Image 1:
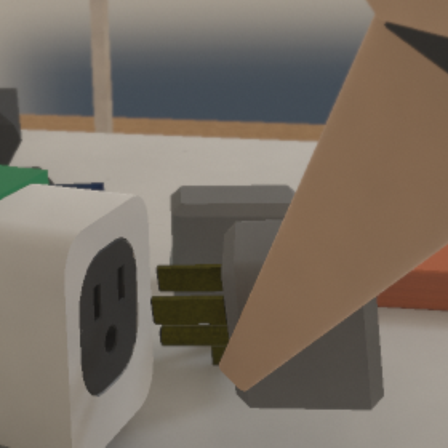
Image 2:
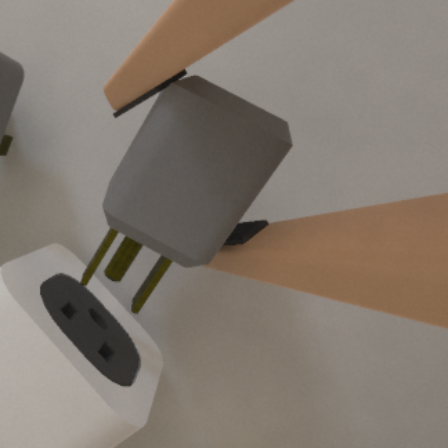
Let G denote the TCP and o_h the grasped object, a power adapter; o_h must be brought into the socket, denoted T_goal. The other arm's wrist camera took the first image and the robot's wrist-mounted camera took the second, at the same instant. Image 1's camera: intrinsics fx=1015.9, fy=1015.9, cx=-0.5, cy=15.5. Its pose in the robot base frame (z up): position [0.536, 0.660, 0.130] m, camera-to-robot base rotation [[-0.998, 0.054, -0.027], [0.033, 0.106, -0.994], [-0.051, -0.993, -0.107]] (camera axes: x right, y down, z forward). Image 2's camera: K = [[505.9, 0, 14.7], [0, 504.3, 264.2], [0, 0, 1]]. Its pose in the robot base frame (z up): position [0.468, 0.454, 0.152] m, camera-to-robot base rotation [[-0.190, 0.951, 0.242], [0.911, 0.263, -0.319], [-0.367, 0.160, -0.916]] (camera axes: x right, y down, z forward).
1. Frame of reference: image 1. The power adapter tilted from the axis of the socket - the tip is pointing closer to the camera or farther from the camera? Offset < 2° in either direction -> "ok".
Closer
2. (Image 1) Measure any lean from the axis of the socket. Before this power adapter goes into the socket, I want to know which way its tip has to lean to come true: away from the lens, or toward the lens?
Away from the lens
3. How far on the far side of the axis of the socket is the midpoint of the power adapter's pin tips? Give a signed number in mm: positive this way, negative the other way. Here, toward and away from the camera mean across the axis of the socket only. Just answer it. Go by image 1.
3.8
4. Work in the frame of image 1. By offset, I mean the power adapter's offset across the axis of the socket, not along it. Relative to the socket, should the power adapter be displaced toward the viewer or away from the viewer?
Toward the viewer
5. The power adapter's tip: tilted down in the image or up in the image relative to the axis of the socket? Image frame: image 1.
Down
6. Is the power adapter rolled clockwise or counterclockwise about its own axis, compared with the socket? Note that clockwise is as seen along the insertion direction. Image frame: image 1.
Counterclockwise
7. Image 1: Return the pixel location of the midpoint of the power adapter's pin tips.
(157, 313)
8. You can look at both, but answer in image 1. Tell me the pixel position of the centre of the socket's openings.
(110, 315)
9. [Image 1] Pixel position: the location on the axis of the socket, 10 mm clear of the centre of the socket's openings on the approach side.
(150, 322)
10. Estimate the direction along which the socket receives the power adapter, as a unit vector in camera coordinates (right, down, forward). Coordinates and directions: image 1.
[-0.85, -0.01, 0.52]
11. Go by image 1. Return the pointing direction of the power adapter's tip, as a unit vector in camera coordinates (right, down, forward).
[-0.96, 0.09, 0.28]
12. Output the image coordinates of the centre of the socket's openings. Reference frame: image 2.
(93, 325)
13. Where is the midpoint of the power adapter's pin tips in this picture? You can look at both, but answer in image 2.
(110, 286)
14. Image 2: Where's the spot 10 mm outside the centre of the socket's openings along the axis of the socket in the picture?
(123, 299)
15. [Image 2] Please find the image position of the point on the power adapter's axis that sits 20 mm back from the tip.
(155, 213)
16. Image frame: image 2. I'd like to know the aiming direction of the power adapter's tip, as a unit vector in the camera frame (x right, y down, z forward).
[-0.43, 0.82, 0.39]
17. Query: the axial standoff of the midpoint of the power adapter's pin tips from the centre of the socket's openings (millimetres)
9.8
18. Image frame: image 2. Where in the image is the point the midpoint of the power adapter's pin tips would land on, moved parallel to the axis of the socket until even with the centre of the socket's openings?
(80, 311)
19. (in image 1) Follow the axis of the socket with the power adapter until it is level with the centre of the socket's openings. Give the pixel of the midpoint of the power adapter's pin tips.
(118, 306)
